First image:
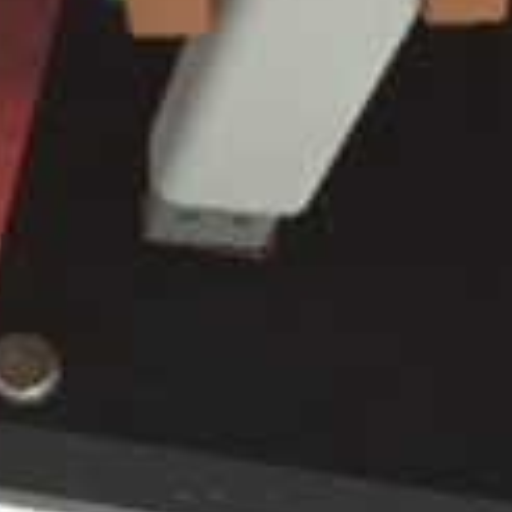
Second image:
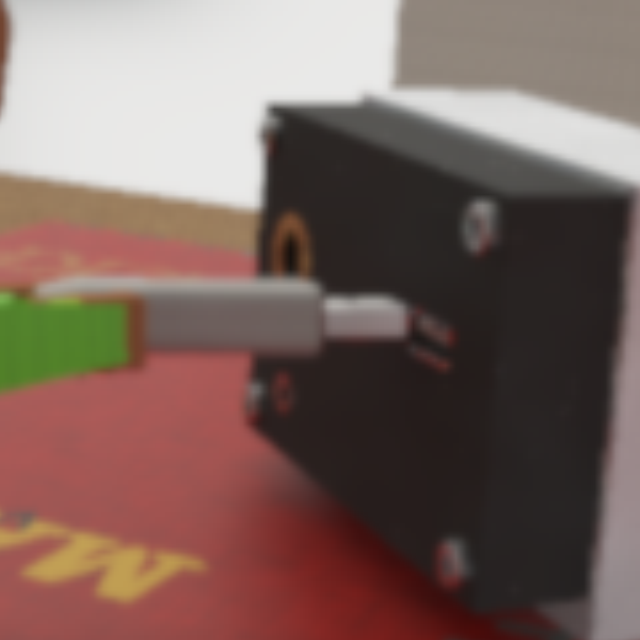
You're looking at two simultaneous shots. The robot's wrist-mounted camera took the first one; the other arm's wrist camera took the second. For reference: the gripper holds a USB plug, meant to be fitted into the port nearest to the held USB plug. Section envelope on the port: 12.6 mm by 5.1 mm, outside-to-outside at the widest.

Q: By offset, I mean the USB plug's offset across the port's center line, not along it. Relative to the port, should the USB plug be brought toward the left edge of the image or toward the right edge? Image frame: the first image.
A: It should be brought toward the right edge.

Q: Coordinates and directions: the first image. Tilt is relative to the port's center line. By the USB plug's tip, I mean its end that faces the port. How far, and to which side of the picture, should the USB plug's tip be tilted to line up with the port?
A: 10° to the right

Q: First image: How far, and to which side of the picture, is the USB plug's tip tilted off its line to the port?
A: 10° to the left

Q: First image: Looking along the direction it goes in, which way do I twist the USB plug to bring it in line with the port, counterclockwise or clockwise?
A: Twist it 9° clockwise.

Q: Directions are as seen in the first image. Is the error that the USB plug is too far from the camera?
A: No

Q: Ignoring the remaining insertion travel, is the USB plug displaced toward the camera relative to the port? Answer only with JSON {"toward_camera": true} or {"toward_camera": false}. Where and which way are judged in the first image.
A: {"toward_camera": true}
